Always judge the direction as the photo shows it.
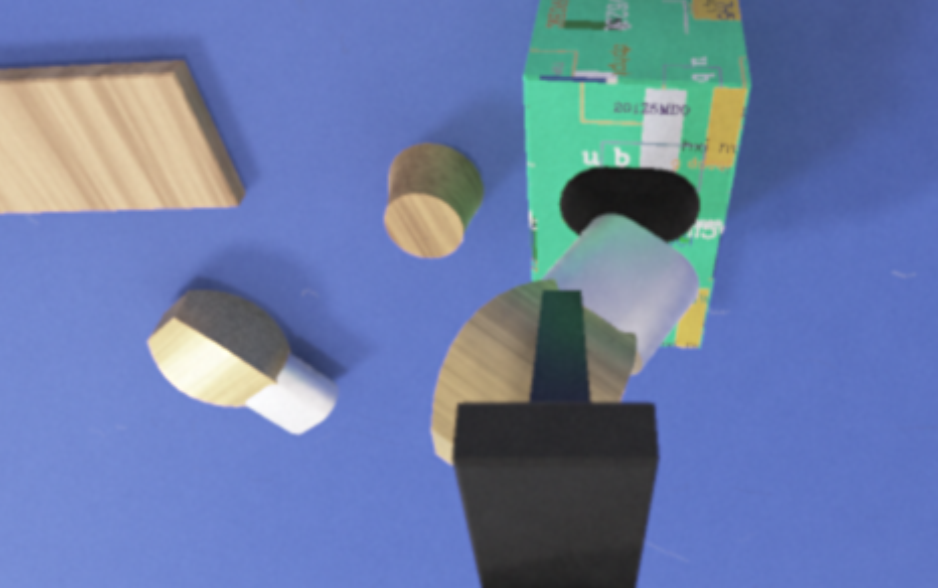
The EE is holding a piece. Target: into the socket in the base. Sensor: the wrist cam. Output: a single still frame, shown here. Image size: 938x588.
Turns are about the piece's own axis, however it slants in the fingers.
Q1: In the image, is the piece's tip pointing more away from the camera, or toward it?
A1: away
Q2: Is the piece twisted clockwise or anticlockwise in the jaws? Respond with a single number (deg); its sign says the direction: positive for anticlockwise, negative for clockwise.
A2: -12
